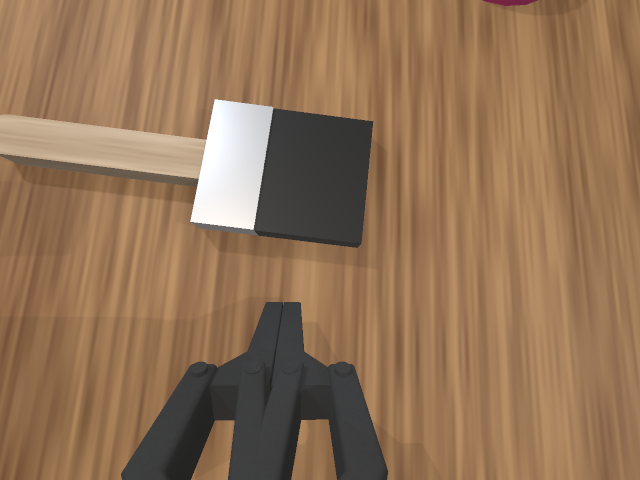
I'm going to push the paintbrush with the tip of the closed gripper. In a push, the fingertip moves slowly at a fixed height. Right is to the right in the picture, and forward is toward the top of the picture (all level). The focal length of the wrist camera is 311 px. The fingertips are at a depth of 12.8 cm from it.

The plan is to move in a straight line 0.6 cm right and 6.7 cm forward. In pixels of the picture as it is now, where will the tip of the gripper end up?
[299, 162]

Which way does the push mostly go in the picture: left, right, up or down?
up

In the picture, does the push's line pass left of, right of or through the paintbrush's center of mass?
Right of it

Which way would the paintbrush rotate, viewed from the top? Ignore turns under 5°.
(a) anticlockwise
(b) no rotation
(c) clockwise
a
